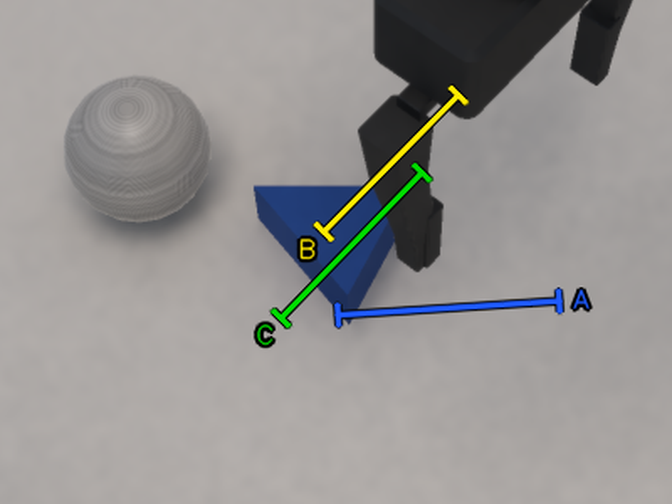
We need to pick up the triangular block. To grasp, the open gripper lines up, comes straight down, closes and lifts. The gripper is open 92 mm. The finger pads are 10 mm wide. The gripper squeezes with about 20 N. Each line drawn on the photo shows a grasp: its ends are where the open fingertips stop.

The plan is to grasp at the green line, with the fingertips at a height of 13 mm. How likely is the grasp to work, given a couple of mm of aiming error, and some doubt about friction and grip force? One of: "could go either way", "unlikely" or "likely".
likely
